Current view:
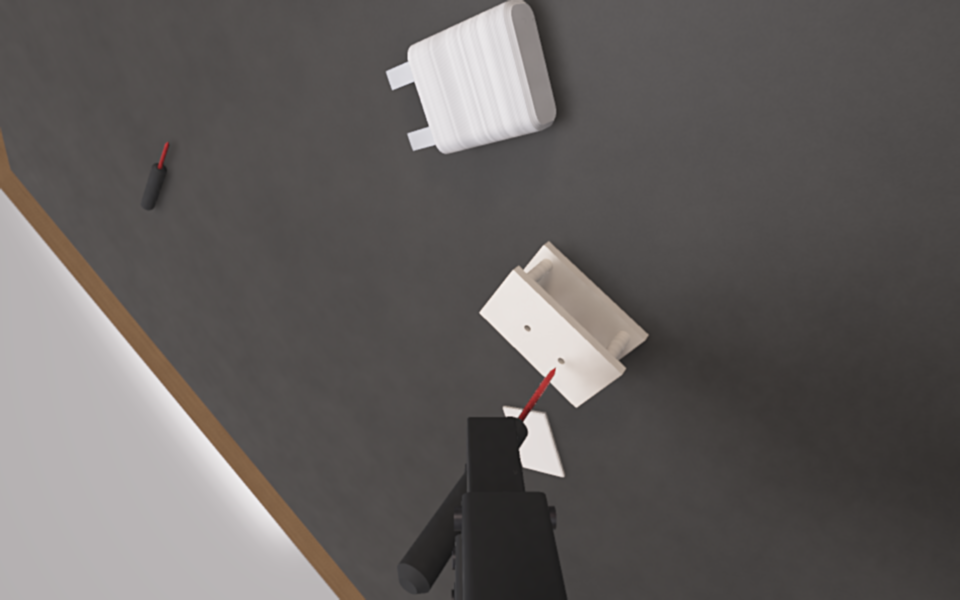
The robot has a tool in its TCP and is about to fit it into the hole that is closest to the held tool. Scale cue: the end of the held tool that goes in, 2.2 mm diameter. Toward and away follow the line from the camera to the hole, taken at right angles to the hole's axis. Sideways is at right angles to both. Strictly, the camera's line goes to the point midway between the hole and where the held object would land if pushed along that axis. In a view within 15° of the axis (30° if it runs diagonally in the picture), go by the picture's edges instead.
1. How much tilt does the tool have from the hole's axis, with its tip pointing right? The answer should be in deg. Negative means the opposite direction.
-4
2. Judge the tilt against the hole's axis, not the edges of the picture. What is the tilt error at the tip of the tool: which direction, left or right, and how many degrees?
Left, 4°
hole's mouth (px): [561, 361]
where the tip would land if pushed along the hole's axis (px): [561, 361]
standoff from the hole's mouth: 3.9 mm
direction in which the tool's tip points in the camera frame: [0.48, -0.44, 0.76]
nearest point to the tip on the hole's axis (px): [555, 367]
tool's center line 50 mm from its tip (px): [487, 468]
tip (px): [555, 367]
